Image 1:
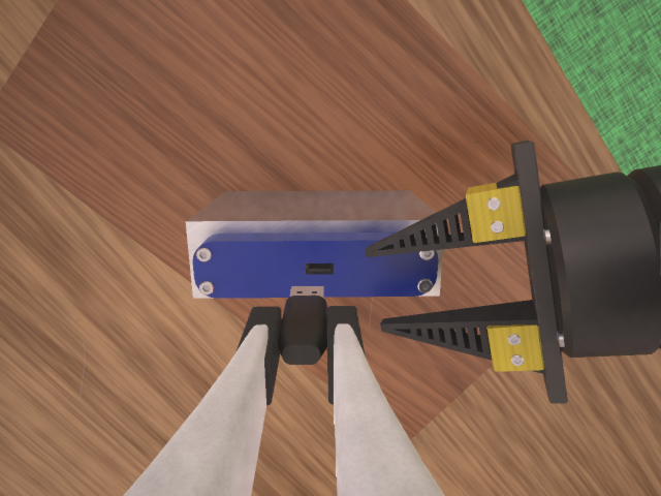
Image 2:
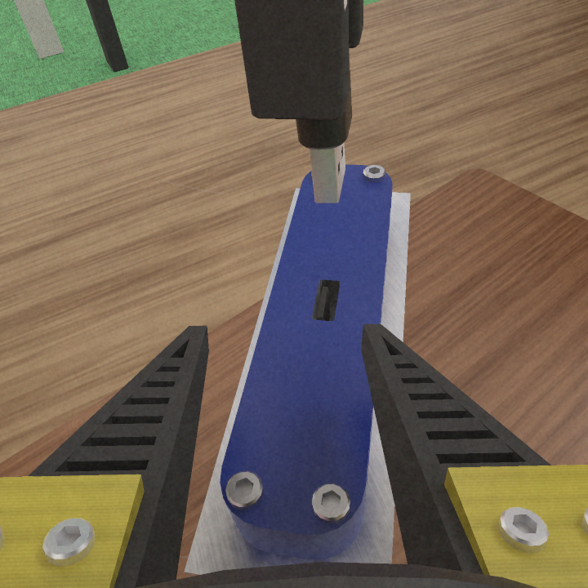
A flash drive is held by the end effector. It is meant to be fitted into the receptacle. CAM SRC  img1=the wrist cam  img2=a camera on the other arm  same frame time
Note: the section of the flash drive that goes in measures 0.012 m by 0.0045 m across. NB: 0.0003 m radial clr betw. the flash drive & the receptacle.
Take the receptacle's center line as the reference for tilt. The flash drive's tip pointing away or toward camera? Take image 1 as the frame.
toward
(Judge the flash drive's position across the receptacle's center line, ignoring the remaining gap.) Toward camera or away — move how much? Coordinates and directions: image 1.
1.1 mm away from the camera.
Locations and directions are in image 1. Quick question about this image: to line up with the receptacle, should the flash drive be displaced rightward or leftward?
It should be displaced rightward.
